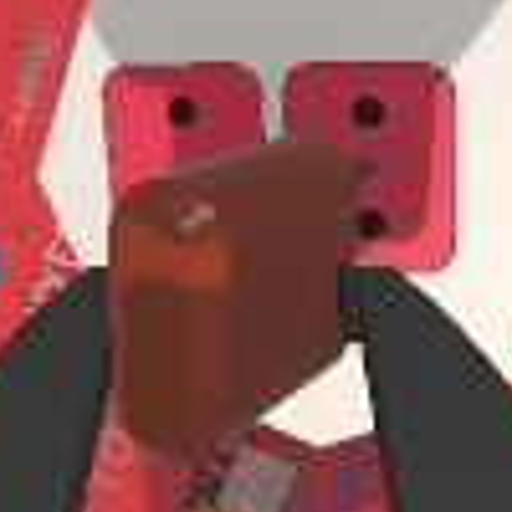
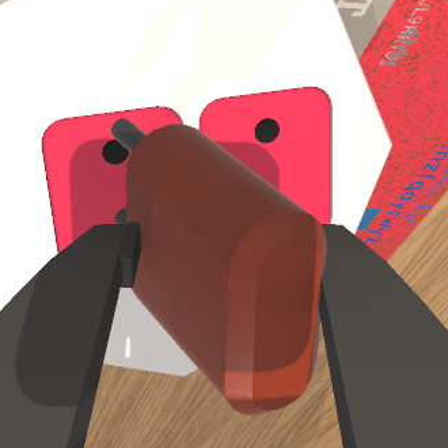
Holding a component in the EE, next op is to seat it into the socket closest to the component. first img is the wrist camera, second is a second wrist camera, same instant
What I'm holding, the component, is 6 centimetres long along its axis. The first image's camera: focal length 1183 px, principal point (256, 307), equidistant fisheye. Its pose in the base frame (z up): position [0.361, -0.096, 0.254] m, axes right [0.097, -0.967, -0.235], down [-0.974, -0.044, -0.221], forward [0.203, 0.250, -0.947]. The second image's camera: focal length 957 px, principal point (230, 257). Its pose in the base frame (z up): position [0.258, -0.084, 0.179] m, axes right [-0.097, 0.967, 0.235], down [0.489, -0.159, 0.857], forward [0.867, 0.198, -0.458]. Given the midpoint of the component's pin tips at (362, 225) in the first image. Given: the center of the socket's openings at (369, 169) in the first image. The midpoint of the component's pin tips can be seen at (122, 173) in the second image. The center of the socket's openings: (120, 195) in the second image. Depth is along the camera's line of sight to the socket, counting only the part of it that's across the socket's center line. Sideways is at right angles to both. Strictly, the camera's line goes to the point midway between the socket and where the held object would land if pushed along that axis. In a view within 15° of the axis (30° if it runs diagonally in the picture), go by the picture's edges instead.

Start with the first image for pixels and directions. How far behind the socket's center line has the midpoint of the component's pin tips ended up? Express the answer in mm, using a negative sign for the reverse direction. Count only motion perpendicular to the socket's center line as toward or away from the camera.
6.5
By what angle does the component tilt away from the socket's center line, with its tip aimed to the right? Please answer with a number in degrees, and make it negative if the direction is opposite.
14
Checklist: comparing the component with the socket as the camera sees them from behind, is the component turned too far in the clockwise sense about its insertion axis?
Yes
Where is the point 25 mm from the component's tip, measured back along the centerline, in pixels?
(290, 262)
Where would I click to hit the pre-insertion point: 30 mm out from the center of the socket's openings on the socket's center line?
(334, 221)
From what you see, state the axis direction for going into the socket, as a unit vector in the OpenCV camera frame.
[0.25, -0.35, 0.90]
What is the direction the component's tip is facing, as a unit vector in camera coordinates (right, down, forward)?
[0.49, -0.27, 0.83]
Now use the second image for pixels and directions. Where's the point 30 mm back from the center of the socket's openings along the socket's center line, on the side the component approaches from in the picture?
(145, 260)
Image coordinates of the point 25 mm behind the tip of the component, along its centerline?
(179, 227)
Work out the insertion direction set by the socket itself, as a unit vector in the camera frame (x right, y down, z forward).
[-0.25, -0.44, 0.86]
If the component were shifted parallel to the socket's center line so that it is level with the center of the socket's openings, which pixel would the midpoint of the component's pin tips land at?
(117, 160)
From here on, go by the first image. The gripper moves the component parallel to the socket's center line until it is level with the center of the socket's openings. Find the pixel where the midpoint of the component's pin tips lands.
(369, 213)
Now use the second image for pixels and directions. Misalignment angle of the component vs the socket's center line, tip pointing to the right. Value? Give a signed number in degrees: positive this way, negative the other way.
-13
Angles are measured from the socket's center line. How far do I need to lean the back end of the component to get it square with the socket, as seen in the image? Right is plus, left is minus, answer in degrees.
-13°
